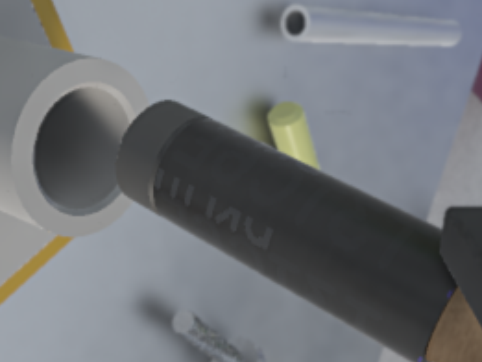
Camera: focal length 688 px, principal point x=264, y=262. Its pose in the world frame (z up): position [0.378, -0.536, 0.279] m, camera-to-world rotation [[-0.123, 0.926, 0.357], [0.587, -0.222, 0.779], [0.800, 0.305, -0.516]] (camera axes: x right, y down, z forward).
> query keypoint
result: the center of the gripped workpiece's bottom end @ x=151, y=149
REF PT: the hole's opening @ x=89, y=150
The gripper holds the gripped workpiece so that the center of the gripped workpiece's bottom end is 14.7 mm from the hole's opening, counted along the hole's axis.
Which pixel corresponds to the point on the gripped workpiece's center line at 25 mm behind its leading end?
x=268, y=211
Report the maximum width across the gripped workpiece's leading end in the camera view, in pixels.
95
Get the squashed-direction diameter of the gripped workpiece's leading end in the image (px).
59
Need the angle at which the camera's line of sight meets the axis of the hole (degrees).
43
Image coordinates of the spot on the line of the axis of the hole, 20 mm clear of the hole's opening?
x=170, y=177
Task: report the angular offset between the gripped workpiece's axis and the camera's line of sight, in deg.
53
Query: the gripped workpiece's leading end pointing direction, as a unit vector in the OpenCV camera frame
[-0.79, -0.45, 0.42]
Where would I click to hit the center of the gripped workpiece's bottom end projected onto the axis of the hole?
x=147, y=169
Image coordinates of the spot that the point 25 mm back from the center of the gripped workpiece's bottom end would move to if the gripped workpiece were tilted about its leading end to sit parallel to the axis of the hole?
x=270, y=185
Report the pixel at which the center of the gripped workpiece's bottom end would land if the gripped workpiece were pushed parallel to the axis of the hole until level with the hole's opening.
x=93, y=131
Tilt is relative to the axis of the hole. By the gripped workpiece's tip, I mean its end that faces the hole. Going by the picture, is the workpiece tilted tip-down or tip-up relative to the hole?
tip-up
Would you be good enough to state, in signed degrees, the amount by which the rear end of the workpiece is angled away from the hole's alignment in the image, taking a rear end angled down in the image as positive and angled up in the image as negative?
+9°
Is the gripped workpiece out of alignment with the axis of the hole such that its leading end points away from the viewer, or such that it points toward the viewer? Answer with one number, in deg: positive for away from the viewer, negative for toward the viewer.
-5
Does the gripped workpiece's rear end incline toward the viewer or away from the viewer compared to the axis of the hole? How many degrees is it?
5 degrees away
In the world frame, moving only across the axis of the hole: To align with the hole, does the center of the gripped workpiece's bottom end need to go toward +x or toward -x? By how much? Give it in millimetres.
3.5 mm +x
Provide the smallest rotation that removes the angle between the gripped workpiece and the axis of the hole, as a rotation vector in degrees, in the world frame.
[2, -10, 0]
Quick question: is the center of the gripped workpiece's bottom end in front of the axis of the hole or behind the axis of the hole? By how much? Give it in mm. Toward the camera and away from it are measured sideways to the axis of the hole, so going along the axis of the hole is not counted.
0.5 mm in front
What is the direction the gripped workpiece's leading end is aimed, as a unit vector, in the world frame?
[-0.17, -0.04, -0.98]
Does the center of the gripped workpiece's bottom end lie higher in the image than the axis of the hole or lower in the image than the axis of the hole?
Higher
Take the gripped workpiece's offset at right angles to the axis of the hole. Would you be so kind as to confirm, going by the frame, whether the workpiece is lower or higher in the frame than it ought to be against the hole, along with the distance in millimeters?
Higher, 3.5 mm
